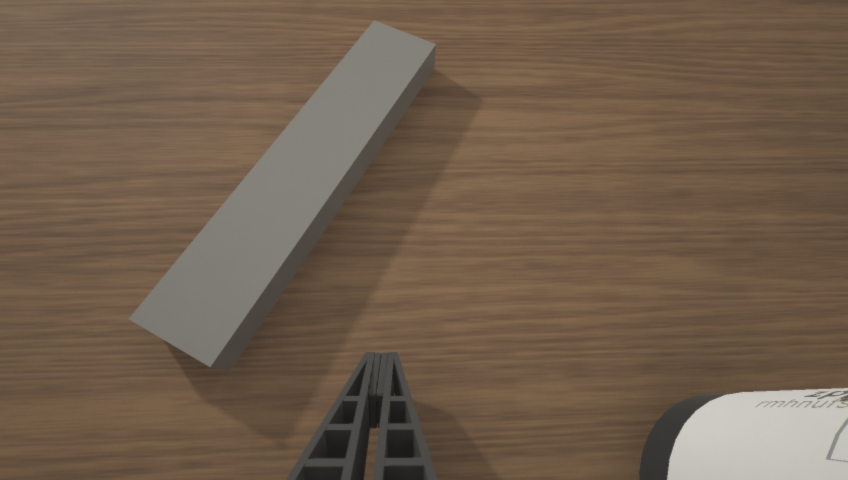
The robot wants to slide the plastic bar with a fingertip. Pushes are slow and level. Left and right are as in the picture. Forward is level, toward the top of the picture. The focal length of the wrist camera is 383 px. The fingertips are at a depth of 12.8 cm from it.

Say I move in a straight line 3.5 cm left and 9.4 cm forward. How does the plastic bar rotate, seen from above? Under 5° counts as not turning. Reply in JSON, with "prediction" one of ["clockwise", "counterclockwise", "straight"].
{"prediction": "straight"}
